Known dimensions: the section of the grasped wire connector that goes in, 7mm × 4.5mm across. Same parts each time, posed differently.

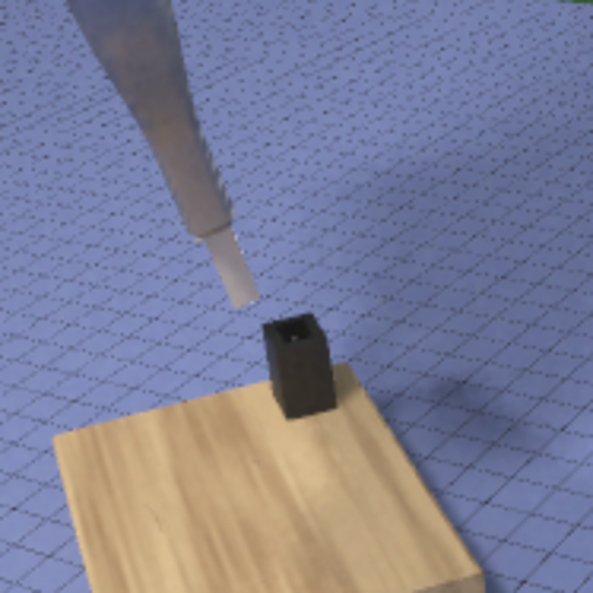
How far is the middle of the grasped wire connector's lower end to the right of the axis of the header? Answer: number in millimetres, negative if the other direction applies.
-7

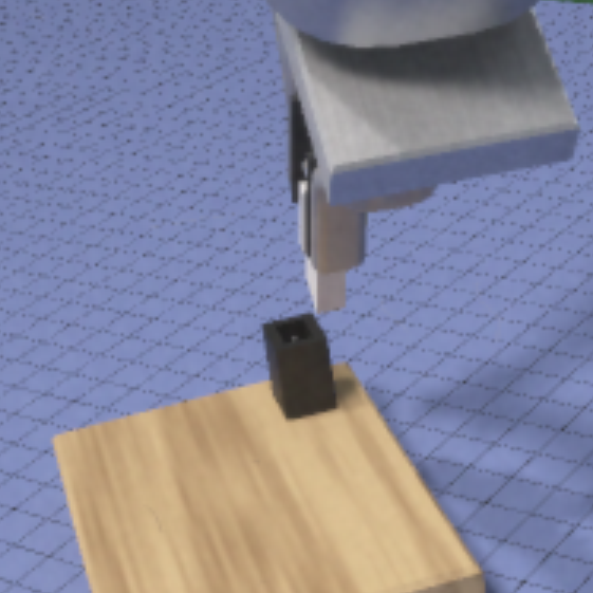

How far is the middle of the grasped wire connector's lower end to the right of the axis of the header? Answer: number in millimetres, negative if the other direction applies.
6

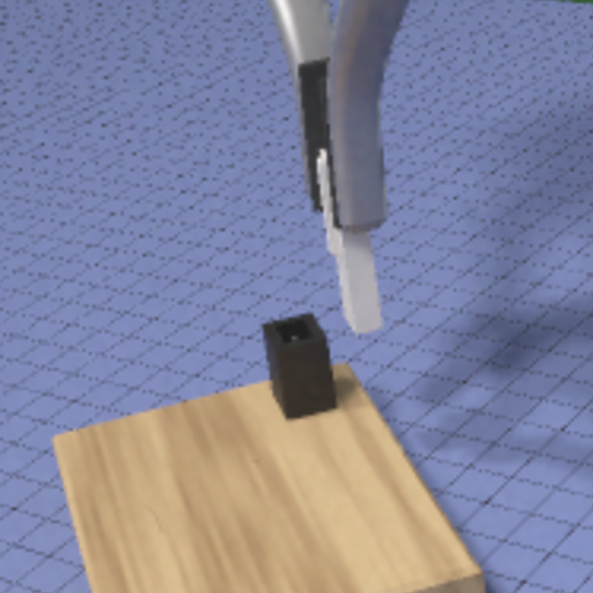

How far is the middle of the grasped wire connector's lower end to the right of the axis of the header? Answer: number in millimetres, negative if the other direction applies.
11

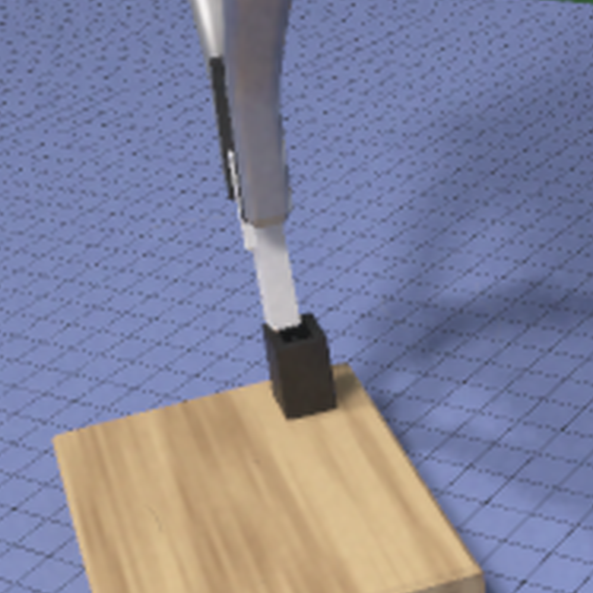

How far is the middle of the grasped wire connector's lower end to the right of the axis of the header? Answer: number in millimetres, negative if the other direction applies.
-2

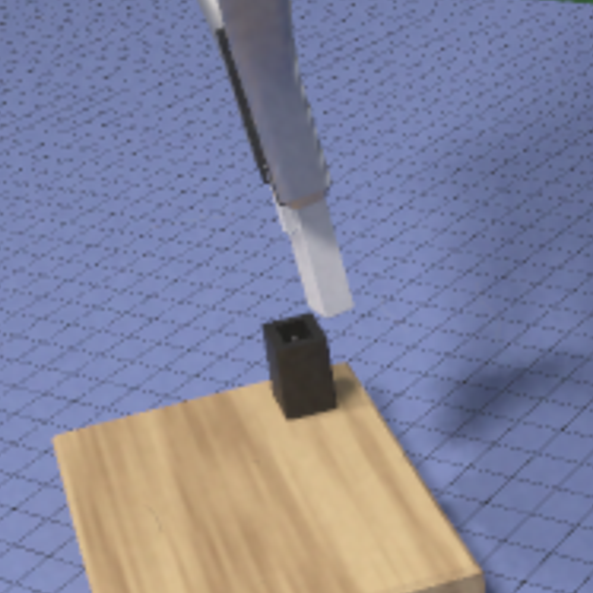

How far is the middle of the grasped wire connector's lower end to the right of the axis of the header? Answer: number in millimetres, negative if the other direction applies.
6

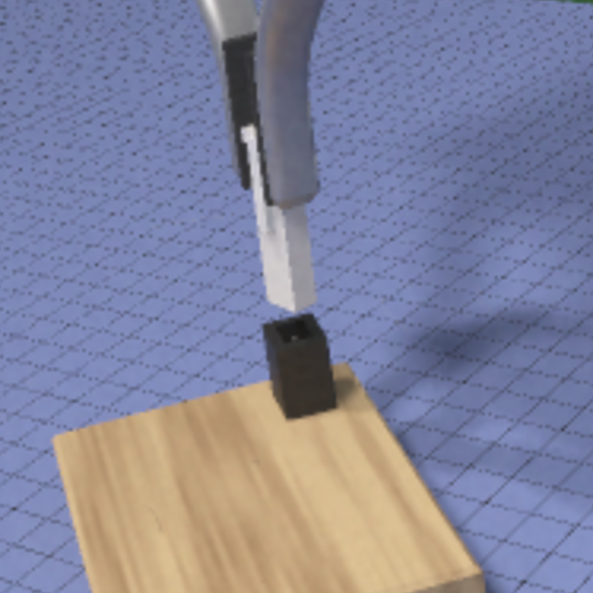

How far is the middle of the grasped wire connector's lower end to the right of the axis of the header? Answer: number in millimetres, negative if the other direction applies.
0
